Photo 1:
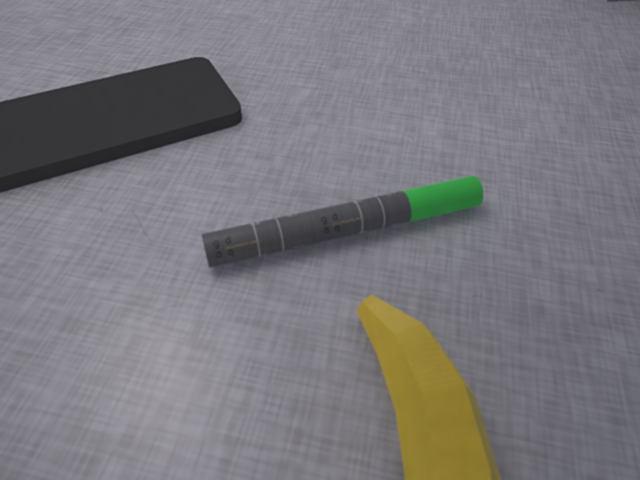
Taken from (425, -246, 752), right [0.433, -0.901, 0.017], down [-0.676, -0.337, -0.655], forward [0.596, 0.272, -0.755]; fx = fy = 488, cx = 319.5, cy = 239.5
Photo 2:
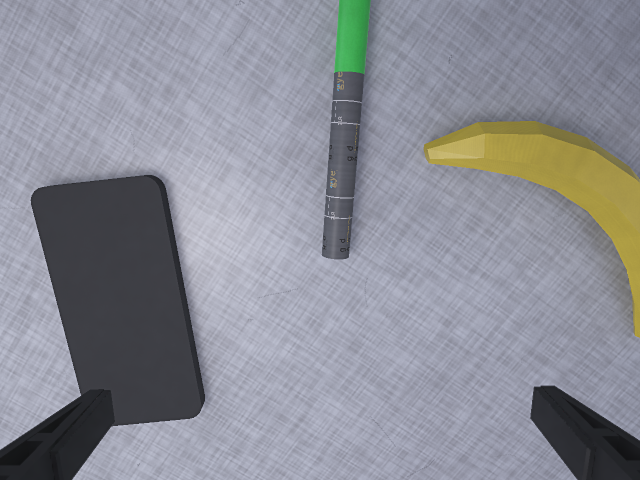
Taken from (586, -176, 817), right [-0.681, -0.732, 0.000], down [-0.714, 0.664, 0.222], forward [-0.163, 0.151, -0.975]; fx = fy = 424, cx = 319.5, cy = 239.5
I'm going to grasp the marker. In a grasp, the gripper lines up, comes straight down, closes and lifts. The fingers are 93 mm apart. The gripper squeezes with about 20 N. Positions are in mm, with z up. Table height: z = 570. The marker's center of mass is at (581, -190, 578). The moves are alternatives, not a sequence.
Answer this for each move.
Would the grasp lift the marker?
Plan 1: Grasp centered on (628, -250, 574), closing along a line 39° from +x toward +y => No.
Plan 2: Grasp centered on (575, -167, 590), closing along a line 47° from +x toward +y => No.
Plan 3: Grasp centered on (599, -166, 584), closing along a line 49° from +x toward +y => No.
